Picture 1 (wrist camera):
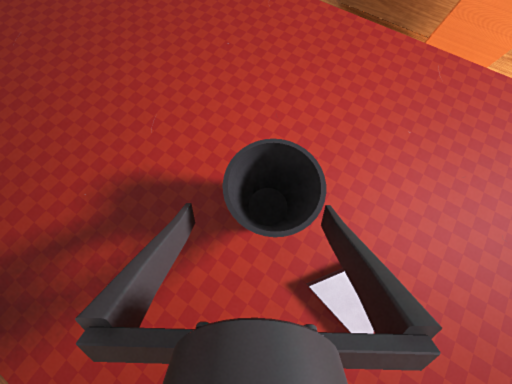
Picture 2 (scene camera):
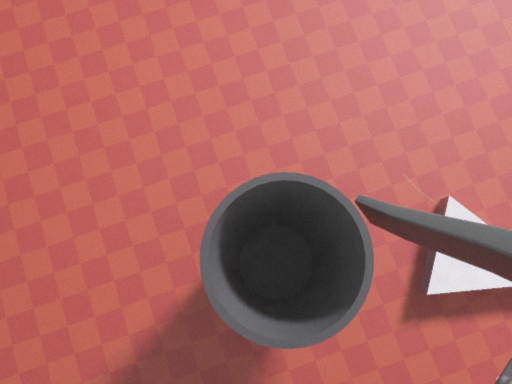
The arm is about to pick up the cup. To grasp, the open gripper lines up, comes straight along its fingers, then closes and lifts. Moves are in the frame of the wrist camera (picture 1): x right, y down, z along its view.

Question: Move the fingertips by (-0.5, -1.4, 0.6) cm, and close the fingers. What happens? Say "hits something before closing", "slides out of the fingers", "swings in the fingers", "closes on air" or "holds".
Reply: holds

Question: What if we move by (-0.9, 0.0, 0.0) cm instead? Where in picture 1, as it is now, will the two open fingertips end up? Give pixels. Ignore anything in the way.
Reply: (183, 213) and (312, 215)

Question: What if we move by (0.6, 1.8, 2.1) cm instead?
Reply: (207, 230) and (320, 232)

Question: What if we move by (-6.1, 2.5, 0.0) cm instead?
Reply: (118, 243) and (246, 246)

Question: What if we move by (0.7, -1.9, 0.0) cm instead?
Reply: (202, 190) and (331, 192)

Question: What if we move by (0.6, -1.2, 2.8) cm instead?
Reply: (209, 198) and (318, 199)

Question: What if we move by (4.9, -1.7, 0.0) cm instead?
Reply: (253, 193) and (382, 195)

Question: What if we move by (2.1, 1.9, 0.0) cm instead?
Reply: (219, 236) and (348, 239)
